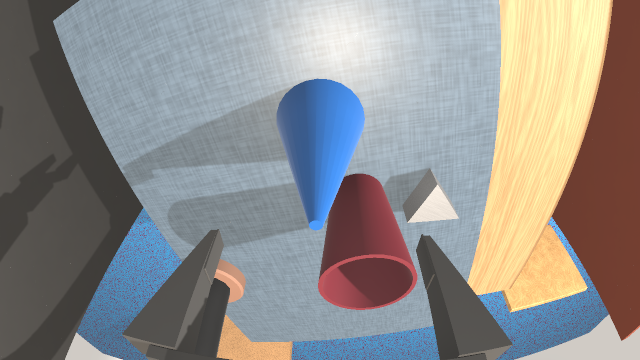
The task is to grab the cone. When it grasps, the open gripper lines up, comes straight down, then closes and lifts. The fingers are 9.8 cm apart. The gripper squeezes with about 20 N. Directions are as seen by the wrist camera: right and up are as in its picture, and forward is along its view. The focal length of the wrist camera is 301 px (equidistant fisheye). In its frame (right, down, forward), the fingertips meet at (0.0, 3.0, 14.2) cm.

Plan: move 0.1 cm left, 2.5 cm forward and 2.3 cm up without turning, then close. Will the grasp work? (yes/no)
yes
